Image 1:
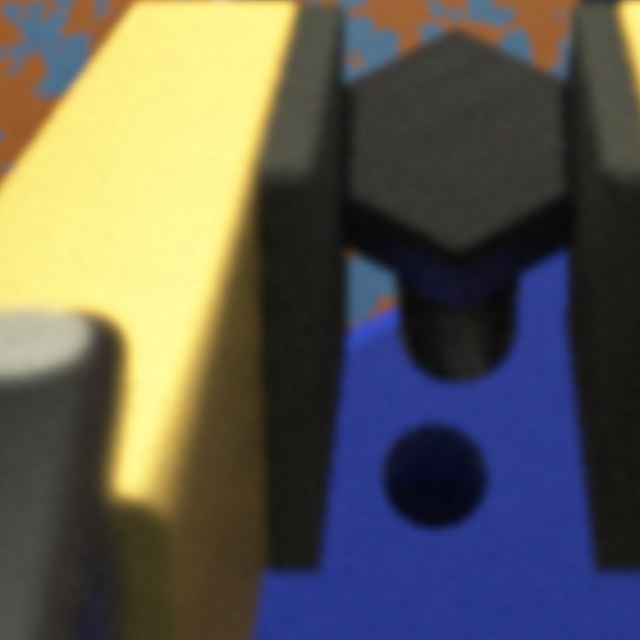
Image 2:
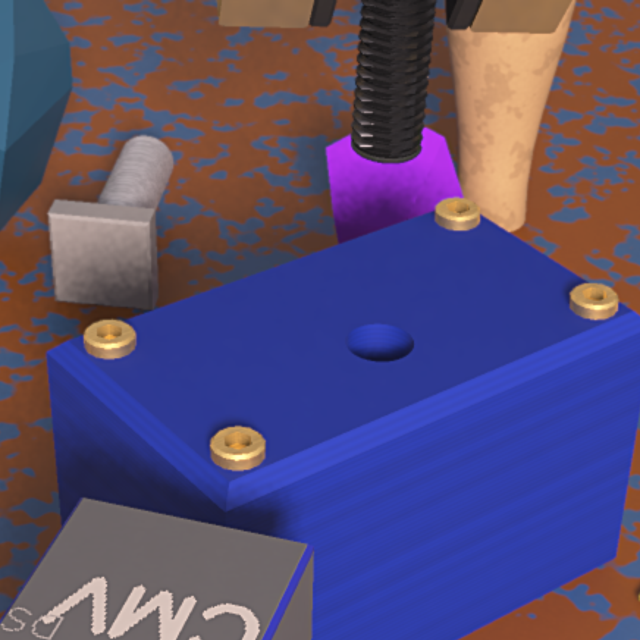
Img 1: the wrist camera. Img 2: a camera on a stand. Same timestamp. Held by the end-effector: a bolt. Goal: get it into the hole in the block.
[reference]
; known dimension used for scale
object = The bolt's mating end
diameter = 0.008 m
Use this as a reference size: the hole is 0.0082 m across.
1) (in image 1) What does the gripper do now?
Swing the bolt's top 2° right, pivoting on its bottom. Move the bolt 0.6 mm left and 1.8 mm toward the camera. Then slide it straight in.
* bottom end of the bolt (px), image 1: (457, 328)
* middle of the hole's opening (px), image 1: (435, 476)
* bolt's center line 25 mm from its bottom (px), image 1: (457, 159)
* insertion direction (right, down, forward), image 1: [-0.04, 0.54, 0.84]
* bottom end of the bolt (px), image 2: (385, 148)
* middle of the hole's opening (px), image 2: (379, 342)
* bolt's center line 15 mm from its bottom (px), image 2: (397, 16)
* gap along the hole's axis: 26.3 mm
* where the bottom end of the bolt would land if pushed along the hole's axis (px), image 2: (375, 351)
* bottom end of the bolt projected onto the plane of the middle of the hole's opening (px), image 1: (444, 453)
